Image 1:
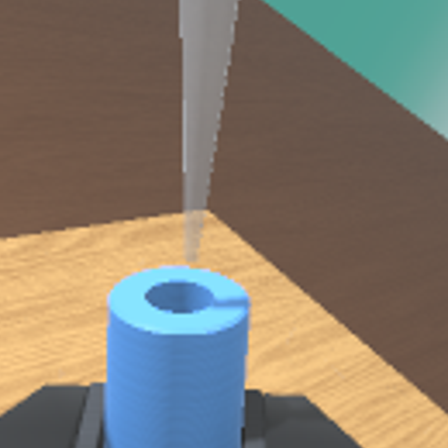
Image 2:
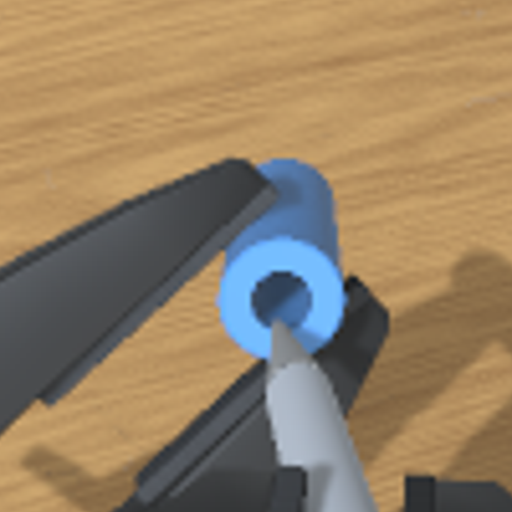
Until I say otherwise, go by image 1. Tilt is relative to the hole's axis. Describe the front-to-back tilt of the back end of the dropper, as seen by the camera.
Leaning away from the camera

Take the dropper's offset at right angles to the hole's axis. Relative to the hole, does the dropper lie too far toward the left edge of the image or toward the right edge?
It lies too far toward the right edge.

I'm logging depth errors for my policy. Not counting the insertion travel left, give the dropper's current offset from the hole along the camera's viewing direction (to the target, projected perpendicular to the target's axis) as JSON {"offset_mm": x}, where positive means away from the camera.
{"offset_mm": -1}
